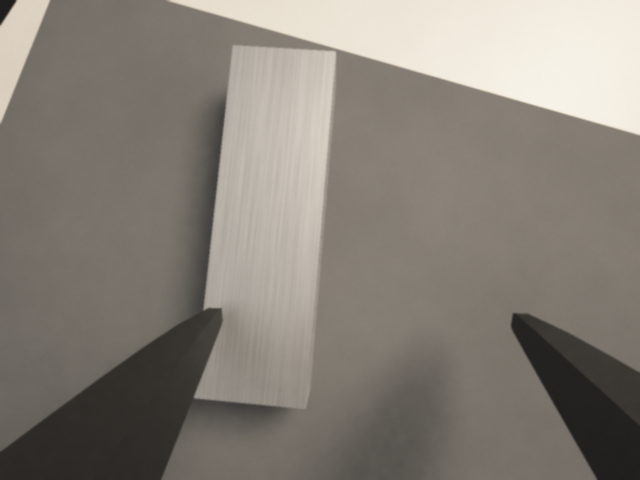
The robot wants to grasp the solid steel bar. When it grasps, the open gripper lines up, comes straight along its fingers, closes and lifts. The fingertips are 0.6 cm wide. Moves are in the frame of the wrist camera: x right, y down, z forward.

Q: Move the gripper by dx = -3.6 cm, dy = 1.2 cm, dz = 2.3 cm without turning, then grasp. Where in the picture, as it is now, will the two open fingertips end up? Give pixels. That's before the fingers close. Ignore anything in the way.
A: (145, 333) and (392, 338)

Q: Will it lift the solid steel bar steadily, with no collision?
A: No

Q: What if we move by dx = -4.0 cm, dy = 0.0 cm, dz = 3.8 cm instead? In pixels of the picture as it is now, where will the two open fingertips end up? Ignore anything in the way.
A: (148, 298) and (375, 302)

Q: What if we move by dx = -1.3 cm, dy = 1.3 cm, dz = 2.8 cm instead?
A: (205, 333) and (446, 338)
